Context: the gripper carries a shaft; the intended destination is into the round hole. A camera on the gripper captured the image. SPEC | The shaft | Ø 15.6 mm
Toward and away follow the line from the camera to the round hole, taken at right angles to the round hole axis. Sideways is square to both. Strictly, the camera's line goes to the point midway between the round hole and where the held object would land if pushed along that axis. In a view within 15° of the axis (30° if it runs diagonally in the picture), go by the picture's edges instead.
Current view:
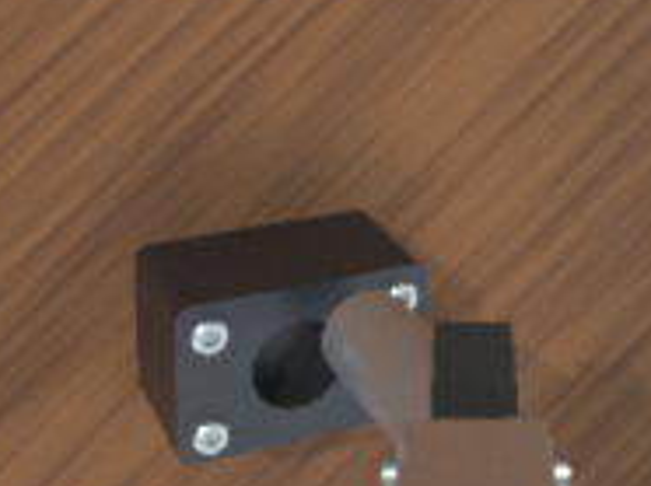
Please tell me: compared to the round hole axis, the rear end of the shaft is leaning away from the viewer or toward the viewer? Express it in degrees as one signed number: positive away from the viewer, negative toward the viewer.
0
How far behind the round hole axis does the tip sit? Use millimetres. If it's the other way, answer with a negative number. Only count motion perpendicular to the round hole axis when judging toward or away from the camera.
-4.6
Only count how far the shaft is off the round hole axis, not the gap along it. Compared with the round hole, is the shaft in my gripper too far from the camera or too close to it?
It's too close to the camera.
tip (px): [366, 333]
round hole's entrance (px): [298, 364]
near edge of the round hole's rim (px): [272, 333]
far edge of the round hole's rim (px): [323, 394]
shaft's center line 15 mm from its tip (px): [407, 378]
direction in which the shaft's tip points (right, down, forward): [-0.47, -0.30, 0.83]
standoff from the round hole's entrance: 11.3 mm
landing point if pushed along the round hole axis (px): [339, 302]
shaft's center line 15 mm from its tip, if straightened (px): [406, 378]
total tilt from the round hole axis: 0 deg
